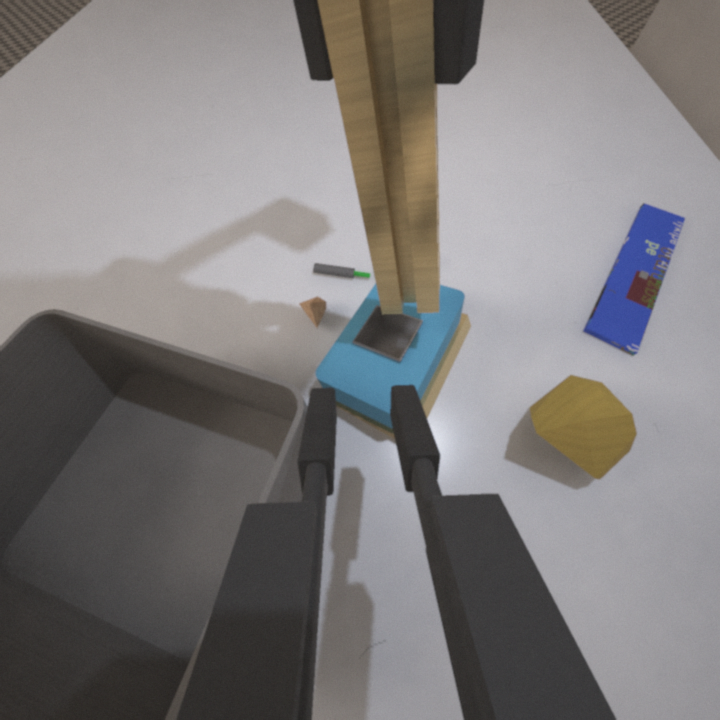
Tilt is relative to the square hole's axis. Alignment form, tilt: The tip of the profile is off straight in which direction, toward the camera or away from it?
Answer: The tip is off straight by 8.7° toward the camera.

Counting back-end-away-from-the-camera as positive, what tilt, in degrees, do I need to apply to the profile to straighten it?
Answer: -8.7 degrees

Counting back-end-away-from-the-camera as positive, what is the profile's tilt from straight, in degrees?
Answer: 8.7 degrees

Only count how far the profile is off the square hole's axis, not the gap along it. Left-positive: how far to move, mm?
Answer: 15.6 mm

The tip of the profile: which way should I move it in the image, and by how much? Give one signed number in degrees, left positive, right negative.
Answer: 3.8°

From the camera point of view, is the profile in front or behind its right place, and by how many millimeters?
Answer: Behind, 5.7 mm

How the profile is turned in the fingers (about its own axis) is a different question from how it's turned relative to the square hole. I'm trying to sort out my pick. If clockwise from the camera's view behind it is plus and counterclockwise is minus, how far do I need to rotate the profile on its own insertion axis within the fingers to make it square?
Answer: 20.6°

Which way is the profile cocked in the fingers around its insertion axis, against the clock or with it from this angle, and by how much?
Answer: Against the clock, 20.6°

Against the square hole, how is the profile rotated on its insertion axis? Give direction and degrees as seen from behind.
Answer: Anticlockwise 20.9°

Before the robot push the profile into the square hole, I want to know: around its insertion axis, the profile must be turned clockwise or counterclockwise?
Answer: Clockwise

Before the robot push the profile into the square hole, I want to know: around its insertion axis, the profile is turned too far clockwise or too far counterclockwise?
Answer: Too far counterclockwise
